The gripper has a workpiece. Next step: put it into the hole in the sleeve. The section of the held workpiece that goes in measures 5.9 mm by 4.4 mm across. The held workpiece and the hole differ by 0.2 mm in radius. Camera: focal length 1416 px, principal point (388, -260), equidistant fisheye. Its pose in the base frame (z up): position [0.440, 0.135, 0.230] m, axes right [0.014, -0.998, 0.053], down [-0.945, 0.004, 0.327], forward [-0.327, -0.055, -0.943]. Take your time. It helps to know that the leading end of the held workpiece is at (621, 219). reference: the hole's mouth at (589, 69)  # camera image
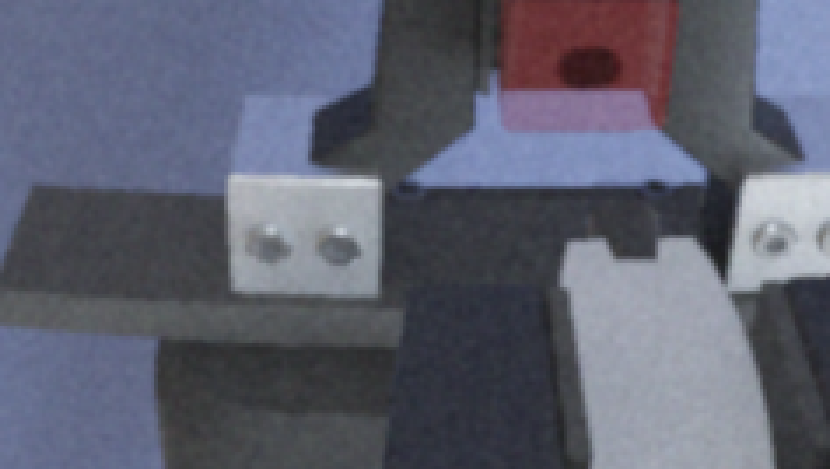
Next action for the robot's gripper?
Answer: It's lined up and straight, so guide it straight in.
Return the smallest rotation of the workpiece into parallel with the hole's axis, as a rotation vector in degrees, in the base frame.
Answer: [0, 0, 0]
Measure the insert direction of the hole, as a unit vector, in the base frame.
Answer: [0.00, -0.06, -1.00]
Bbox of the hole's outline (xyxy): [557, 48, 620, 89]
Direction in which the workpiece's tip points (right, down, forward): [0.01, -0.32, 0.95]
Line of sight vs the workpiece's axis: 39 degrees
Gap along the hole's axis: 24.3 mm
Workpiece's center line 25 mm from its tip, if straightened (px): (665, 431)
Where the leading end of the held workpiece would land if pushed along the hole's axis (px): (589, 69)
